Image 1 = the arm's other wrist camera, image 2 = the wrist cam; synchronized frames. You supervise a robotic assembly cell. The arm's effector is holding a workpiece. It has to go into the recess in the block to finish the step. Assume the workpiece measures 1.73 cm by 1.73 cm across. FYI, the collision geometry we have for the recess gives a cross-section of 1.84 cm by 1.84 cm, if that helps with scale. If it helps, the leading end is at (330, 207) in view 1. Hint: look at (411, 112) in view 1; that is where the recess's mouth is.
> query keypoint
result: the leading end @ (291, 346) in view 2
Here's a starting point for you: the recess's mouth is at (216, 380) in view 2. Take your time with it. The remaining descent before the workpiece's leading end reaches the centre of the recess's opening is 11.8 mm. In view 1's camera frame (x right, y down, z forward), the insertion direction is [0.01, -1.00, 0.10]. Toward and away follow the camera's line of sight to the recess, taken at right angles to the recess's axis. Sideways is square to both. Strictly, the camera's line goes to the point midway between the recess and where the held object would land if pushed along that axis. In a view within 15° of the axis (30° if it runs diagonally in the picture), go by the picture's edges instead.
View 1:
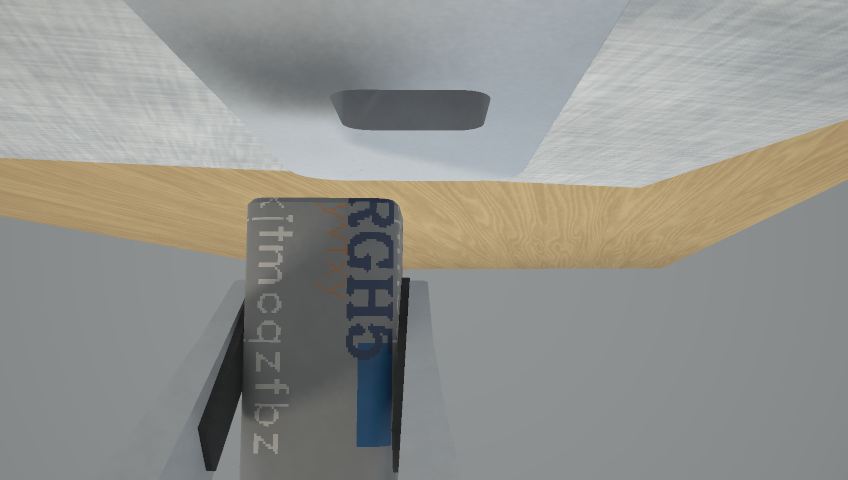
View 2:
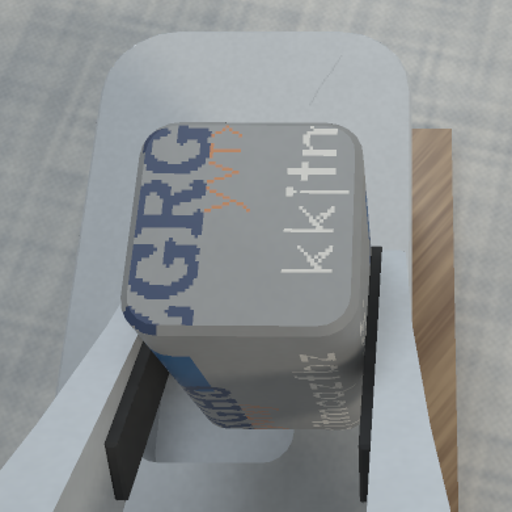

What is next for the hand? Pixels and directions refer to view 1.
Shift the workpiece 9.7 mm right and 1.4 mm closer to the camera. Then push it straight in.
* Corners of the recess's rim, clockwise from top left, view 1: (325, 89), (493, 90), (482, 130), (345, 130)
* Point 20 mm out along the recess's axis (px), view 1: (410, 275)
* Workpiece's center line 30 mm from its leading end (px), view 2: (250, 235)
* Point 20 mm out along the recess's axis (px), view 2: (180, 328)
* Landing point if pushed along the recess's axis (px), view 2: (301, 375)
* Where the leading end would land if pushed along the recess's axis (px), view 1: (332, 113)
